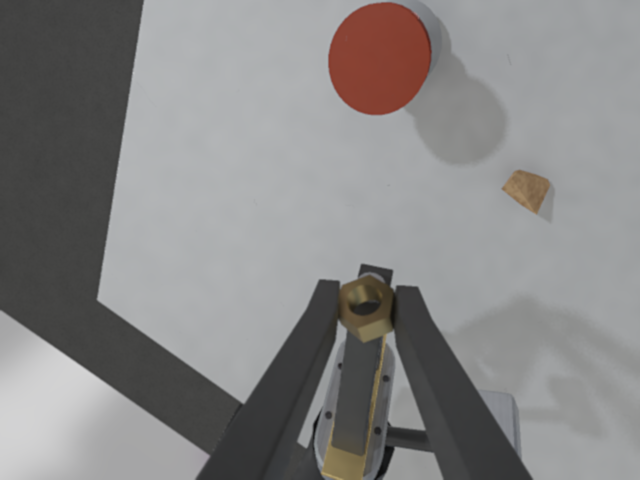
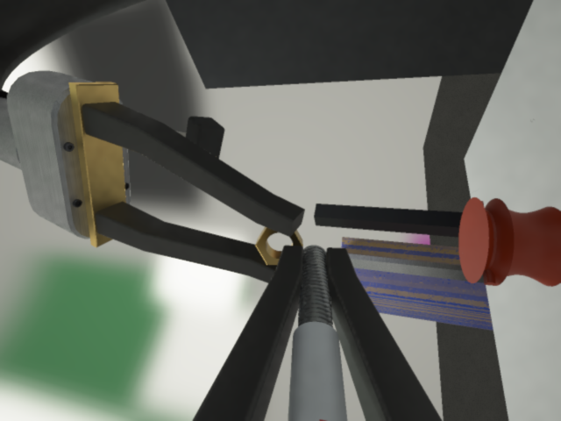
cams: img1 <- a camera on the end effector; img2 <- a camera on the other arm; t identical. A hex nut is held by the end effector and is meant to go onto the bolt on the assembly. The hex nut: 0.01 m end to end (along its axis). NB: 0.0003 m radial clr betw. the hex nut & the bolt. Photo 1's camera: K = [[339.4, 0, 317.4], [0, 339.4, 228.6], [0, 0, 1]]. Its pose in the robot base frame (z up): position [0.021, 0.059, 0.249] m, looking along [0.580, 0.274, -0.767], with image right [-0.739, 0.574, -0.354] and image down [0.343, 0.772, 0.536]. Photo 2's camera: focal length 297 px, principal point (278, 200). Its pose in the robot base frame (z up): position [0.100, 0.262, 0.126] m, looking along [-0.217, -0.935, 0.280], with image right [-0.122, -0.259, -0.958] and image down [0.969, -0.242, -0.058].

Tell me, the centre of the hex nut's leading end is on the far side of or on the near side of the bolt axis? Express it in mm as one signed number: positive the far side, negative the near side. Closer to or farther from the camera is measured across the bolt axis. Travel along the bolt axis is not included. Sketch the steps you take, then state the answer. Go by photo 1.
Photo 1: leading end at (369, 314), bolt at (370, 283)
Photo 2: leading end at (279, 246), bolt at (313, 255)
Let g be the gap along the axis, d the offset away from photo 1's camera, and s the offset to the right in photo 1
s ≈ 0.9 mm
In photo 1 it looks -11.5 mm out along the axis: 0.58 g + 0.81 d = -11.5
In photo 2 it looks -15.7 mm across the axis (right is positive): 0.99 d + 0.14 s = -15.7
Solving: g = 2.5 mm, d = -16.0 mm
Answer: -16.0
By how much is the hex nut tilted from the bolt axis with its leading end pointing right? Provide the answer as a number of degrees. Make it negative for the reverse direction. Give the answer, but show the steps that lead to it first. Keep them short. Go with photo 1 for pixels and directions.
Leading end at (369, 314)
10 mm back along its center line: (364, 300)
If it were straight, that would be at (371, 300)
The difference has a component of 7.2 px left
At about 2.9 px/mm, that's 7.2 / 2.9 = 2.5 mm
Its tail end leans asin(2.5 / 10) = 14° that way, so its leading end points right
Answer: 14
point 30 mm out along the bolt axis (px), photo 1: (377, 232)
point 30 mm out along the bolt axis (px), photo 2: (313, 222)
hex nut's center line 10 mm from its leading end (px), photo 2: (280, 238)
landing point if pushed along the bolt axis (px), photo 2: (278, 249)
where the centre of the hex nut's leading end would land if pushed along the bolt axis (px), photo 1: (368, 318)
